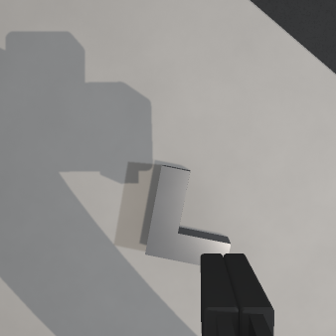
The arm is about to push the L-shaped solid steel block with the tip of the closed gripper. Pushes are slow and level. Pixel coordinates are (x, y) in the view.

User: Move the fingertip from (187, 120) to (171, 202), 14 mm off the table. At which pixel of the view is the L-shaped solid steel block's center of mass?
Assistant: (180, 225)

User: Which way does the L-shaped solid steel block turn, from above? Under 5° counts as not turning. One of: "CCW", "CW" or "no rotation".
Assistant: CCW
